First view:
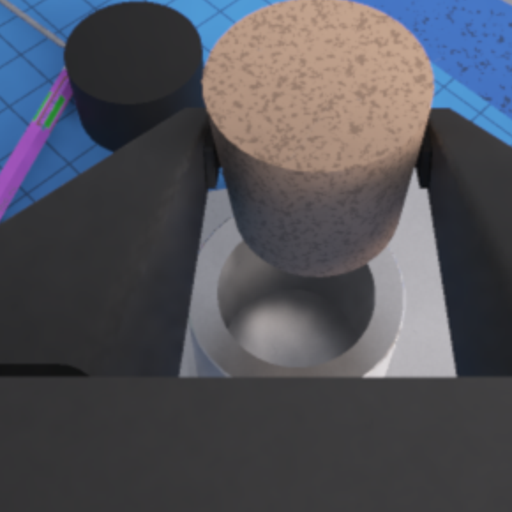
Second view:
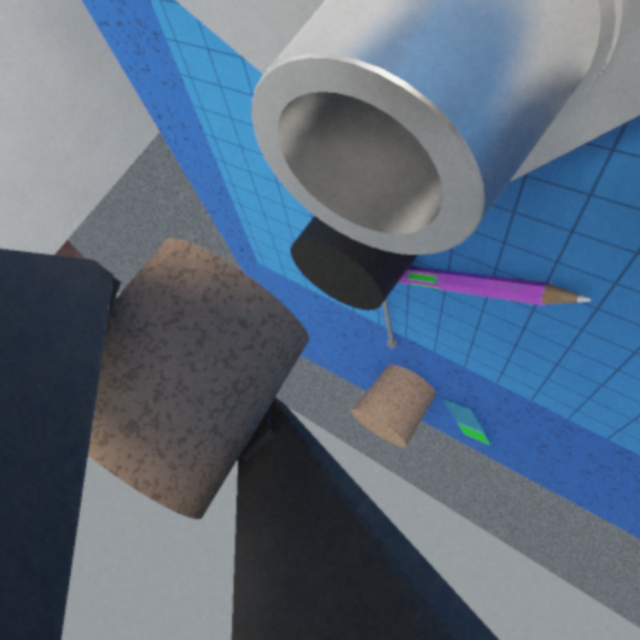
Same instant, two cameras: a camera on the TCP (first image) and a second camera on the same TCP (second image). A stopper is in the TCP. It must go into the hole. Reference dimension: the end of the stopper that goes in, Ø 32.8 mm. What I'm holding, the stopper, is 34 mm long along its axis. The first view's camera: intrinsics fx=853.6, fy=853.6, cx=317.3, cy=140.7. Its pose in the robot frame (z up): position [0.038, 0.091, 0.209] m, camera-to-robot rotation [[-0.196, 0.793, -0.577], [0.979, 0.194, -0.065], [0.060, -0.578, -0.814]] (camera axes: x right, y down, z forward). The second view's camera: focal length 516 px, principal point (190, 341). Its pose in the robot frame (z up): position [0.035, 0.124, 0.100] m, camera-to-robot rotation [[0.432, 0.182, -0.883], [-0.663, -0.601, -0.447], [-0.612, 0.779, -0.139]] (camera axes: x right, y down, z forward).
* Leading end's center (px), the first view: (317, 201)
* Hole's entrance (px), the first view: (296, 290)
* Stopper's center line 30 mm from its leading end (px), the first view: (318, 95)
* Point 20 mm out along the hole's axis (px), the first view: (301, 245)
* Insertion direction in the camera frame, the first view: [-0.06, 0.58, 0.81]
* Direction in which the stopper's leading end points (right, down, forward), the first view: [-0.01, 0.60, 0.80]
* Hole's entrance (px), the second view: (353, 170)
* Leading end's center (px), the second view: (234, 293)
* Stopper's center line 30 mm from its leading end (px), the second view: (134, 434)
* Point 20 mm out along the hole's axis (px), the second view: (288, 253)
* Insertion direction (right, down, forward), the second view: [0.61, -0.78, 0.14]
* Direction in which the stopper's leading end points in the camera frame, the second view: [0.58, -0.81, 0.09]
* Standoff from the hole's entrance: 31.1 mm
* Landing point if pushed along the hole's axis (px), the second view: (335, 165)
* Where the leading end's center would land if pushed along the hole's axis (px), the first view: (308, 278)

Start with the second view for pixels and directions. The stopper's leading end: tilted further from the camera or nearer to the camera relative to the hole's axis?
Nearer

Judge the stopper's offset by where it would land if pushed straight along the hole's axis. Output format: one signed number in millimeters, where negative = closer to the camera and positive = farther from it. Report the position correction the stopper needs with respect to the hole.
-2.1

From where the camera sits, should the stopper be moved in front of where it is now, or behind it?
in front

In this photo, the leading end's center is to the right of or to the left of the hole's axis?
Left

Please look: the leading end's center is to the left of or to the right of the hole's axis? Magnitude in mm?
Left, 3.2 mm

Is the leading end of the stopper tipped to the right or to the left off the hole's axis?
Left

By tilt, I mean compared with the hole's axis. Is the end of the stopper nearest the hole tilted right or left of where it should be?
left

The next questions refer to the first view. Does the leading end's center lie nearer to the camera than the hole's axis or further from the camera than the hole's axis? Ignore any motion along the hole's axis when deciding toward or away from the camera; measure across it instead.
Further

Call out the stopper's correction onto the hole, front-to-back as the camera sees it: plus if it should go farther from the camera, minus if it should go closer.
-3.2 mm
